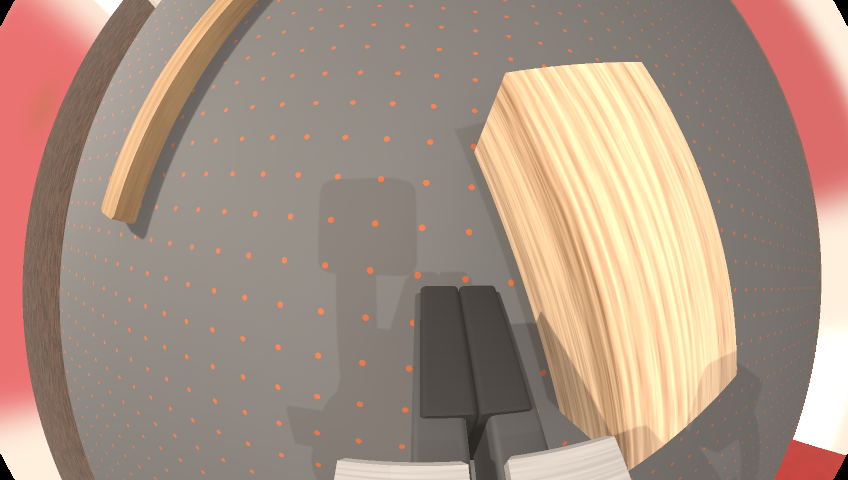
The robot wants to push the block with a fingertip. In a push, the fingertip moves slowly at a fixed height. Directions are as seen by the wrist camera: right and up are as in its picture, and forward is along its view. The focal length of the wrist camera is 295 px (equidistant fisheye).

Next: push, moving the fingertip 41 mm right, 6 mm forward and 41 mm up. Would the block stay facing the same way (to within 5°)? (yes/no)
no

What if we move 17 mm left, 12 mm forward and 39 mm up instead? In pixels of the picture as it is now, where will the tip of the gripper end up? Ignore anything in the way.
(401, 193)
